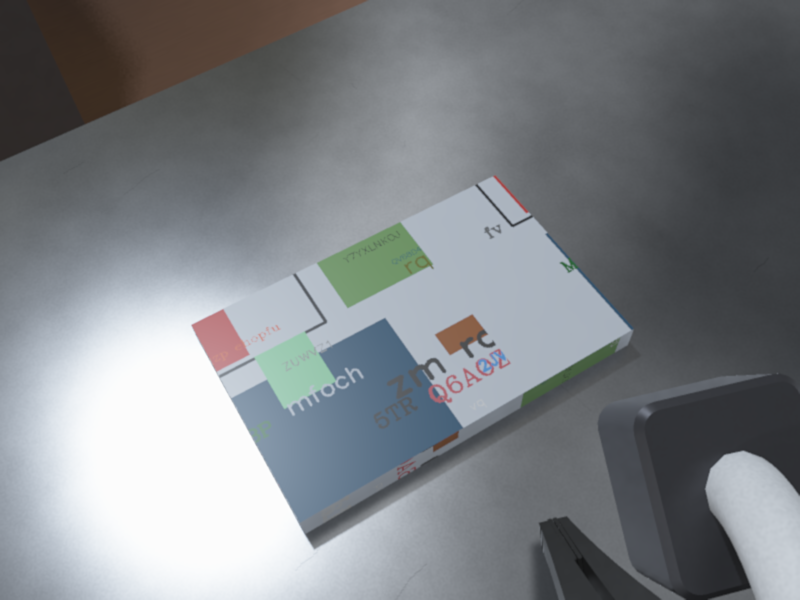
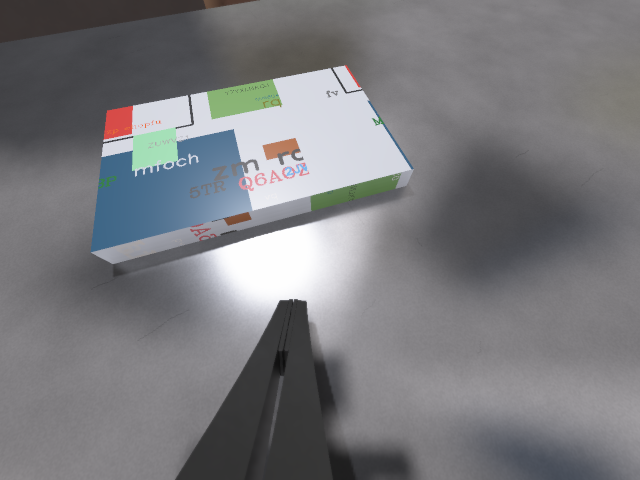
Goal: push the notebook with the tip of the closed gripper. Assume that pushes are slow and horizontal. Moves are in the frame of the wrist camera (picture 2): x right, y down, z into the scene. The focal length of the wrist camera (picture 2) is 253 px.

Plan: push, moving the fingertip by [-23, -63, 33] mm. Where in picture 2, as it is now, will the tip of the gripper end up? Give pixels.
[253, 160]

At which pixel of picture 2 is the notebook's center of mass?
[250, 146]

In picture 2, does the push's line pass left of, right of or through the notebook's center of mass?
Through it

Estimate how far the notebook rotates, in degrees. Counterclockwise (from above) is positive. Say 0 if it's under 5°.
0
